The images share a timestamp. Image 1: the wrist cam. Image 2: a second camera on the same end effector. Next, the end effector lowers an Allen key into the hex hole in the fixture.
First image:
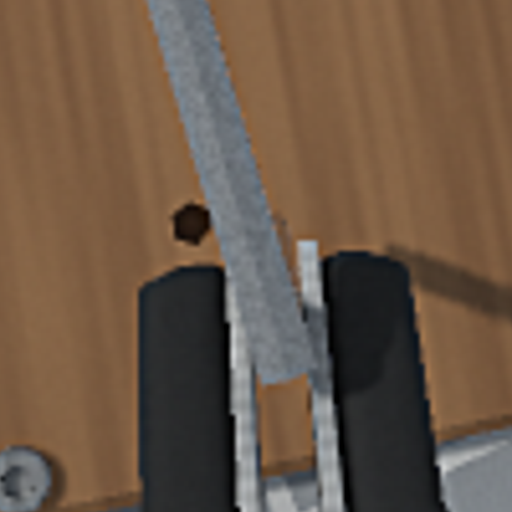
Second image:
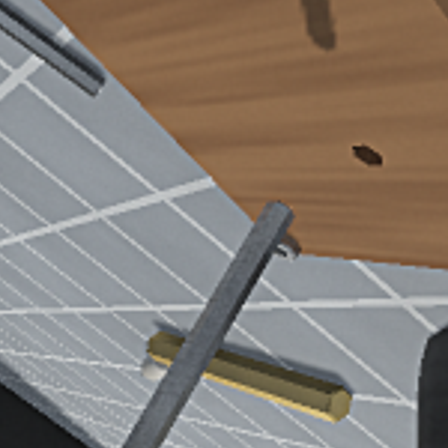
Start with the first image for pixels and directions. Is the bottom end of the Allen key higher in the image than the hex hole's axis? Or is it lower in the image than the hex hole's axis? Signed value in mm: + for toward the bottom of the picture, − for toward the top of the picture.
-1

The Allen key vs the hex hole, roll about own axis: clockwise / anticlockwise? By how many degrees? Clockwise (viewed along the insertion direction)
Hard to tell from this view: probably between 16° clockwise and 15° anticlockwise. I'd look again from closer, or from another side.

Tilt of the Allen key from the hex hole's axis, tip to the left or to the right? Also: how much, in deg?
Right, 3°

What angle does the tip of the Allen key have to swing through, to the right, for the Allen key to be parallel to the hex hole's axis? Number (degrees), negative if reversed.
-3
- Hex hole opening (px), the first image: (192, 223)
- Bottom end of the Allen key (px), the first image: (269, 229)
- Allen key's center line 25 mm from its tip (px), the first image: (272, 258)
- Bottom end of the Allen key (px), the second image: (282, 207)
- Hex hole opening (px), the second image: (367, 155)
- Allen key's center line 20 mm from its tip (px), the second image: (203, 341)
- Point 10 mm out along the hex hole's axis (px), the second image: (329, 215)
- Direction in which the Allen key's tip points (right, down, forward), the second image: [0.52, -0.84, 0.17]
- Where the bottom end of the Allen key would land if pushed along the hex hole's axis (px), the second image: (340, 118)
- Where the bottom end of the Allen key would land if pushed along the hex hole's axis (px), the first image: (261, 216)
